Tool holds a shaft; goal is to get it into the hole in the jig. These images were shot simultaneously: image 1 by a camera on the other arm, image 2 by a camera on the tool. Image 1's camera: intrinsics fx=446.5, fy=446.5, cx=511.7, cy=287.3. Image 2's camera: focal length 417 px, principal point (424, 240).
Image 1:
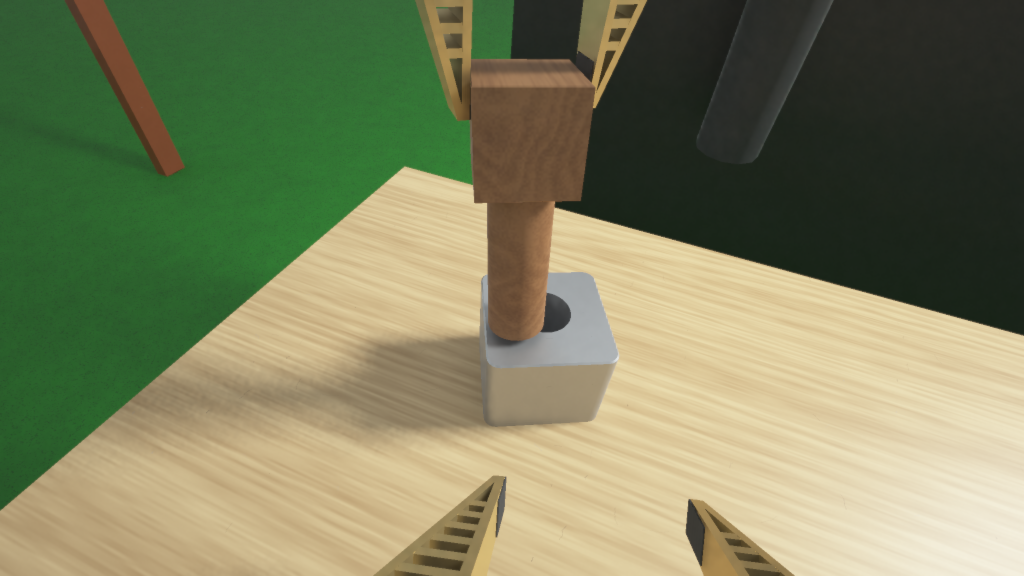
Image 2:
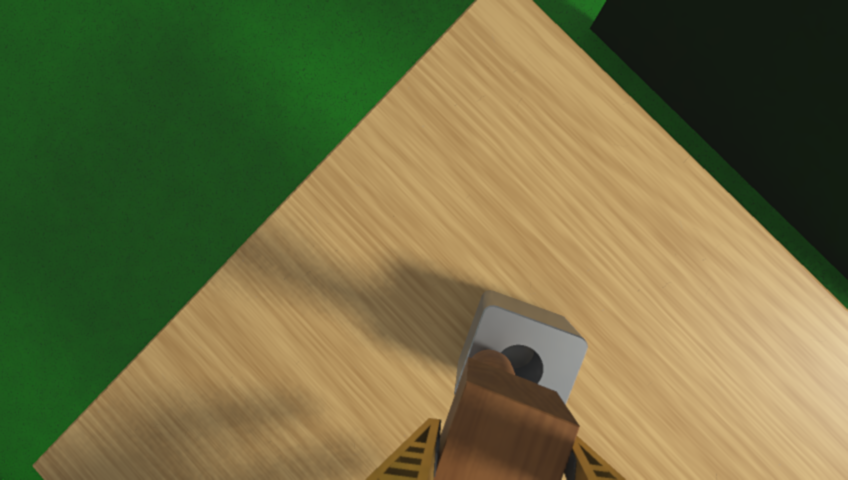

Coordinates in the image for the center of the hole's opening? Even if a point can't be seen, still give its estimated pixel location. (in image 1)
(543, 311)
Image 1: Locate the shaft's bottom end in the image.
(515, 321)
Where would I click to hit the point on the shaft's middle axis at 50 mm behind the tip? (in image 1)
(519, 239)
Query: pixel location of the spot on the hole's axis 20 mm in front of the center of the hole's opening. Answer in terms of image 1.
(548, 285)
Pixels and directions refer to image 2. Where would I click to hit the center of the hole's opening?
(519, 368)
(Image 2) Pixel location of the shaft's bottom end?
(489, 373)
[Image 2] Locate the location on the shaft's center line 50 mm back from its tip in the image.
(493, 397)
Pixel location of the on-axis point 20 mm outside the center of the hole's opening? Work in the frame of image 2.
(522, 380)
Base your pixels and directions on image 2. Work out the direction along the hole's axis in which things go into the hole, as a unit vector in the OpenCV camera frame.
[0.12, -0.05, 0.99]
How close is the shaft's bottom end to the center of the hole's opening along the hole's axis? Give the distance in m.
0.0028 m
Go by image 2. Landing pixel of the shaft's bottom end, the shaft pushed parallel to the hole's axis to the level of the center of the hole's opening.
(489, 371)
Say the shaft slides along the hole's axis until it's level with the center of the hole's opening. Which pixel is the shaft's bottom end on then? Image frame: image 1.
(515, 324)
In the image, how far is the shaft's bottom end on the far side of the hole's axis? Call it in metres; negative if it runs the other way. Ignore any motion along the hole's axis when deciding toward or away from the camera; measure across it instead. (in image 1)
-0.0124
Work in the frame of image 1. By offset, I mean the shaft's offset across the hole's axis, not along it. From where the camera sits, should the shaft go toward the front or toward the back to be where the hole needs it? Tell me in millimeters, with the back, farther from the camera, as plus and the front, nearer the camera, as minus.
+12.4 mm
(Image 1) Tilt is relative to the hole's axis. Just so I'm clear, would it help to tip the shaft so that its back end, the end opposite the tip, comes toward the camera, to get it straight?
Yes
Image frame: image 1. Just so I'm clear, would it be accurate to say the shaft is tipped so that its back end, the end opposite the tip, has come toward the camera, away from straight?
No
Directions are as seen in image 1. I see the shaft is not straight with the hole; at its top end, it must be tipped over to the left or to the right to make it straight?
It must be tipped to the right.
